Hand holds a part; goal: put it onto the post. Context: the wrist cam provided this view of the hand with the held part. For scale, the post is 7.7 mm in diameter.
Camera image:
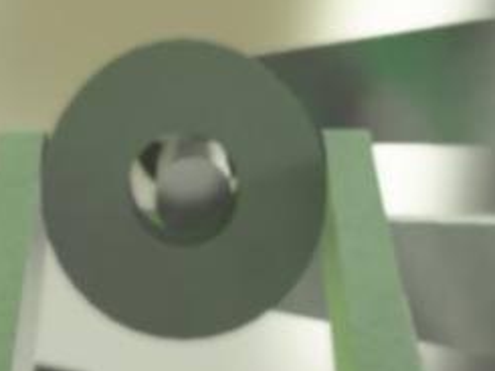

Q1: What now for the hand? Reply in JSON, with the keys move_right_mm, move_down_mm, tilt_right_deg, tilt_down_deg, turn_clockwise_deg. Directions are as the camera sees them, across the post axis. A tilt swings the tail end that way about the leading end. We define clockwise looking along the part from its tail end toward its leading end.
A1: {"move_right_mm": 1.0, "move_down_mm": 2.9, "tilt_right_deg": 0, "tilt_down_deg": 0, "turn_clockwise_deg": 0}

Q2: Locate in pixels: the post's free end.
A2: (194, 198)

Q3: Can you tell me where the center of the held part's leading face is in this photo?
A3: (183, 176)

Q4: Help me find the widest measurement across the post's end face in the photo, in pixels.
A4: 82 px

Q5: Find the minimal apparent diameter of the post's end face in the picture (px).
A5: 79 px

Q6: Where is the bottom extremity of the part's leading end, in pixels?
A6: (183, 318)

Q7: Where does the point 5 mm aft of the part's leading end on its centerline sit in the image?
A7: (183, 184)

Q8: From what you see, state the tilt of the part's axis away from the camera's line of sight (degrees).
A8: 7°

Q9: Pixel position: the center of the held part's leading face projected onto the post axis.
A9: (194, 208)

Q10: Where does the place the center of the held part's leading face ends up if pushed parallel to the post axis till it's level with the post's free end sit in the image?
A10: (183, 168)

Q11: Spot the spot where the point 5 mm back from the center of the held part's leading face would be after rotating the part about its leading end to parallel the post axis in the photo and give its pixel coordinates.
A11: (183, 184)
